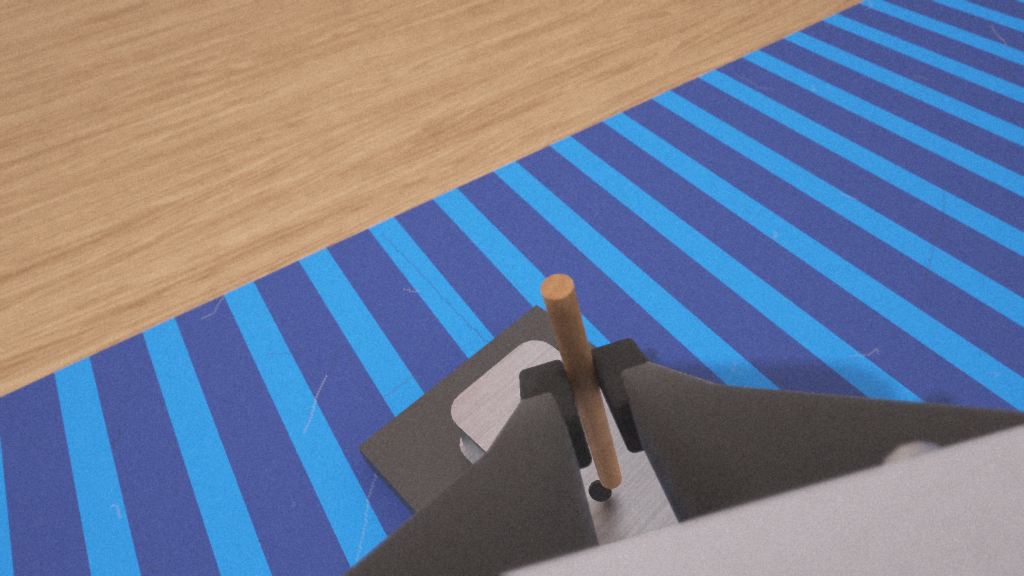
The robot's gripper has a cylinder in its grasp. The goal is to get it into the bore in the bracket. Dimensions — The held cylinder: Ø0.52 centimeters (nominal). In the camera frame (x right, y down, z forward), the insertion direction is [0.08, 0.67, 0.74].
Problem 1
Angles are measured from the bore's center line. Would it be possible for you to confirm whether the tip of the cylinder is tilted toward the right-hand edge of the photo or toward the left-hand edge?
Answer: It is tilted toward the right-hand edge.

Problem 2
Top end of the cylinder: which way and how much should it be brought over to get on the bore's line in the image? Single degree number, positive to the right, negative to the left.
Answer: 8.9°

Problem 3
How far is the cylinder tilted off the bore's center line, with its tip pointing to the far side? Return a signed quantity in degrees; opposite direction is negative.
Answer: 2.9

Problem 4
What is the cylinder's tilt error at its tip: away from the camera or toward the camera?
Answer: The tip is off by 2.9° away from the camera.

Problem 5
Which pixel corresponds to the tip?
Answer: (610, 478)

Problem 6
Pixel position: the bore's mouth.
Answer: (600, 490)

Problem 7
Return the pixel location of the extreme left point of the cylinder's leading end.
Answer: (599, 477)

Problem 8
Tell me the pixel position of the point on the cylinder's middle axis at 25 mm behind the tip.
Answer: (596, 426)

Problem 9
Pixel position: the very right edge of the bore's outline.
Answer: (611, 492)

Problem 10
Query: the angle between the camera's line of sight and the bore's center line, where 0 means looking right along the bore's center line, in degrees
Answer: 25.1

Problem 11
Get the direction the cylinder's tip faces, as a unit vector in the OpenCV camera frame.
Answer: [0.24, 0.64, 0.73]

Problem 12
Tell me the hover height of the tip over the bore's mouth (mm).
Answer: 6.8

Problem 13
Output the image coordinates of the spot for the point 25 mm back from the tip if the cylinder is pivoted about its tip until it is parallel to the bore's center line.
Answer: (615, 422)

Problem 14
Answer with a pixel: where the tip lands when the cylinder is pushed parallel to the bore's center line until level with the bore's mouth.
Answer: (609, 491)
